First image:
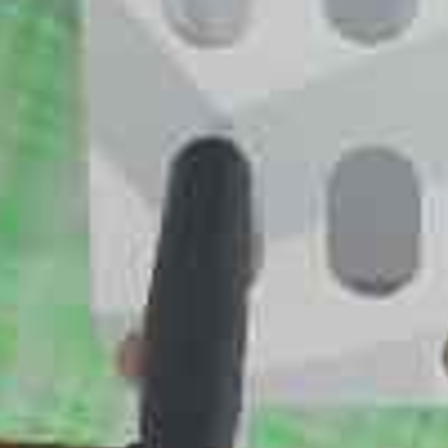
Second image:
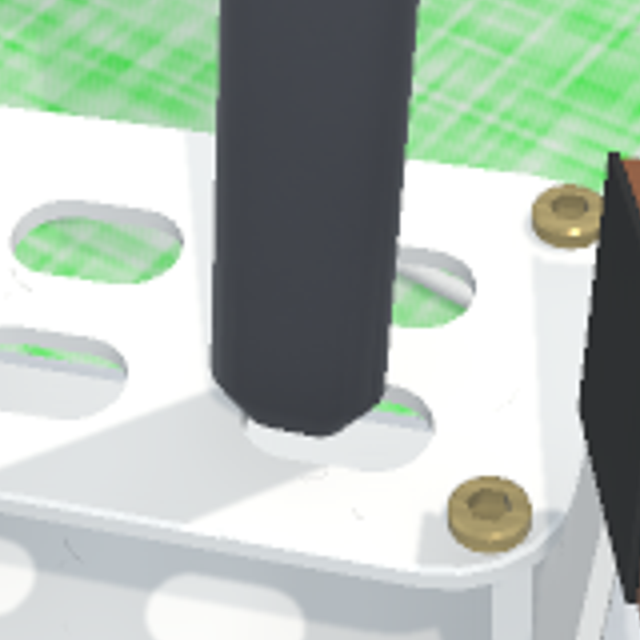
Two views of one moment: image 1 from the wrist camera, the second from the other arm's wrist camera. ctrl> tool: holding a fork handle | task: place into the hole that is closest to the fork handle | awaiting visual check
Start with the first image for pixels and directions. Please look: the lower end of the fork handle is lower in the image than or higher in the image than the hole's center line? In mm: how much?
3.2 mm higher
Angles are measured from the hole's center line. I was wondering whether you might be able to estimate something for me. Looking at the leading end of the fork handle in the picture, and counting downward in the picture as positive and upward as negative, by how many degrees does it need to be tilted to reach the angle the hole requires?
+5.2°
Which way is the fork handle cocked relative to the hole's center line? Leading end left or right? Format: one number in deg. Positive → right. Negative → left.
-3.3
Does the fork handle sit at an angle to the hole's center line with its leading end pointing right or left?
left
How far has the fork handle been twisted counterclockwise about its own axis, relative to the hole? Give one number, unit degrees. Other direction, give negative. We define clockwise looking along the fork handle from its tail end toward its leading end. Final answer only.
1.8
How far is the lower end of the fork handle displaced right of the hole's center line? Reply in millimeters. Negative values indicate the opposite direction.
-0.3
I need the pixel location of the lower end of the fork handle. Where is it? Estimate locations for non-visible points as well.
(213, 193)
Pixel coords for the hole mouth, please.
(216, 224)
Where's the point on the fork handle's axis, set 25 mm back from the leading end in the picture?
(203, 274)
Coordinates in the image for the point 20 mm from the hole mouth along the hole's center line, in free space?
(197, 270)
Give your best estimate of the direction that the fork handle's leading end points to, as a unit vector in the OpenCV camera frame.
[0.08, -0.37, 0.92]
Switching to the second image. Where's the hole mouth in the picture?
(337, 420)
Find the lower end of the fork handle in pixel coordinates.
(295, 411)
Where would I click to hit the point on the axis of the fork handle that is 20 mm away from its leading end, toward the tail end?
(306, 218)
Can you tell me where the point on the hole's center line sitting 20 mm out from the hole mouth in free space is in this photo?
(322, 233)
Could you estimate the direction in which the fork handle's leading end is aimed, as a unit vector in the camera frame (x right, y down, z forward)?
[0.00, 0.76, 0.64]
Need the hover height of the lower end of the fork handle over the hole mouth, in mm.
0.6
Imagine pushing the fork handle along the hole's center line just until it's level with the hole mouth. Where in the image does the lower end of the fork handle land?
(296, 416)
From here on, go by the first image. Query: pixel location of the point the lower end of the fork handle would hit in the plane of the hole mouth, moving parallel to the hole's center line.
(213, 191)
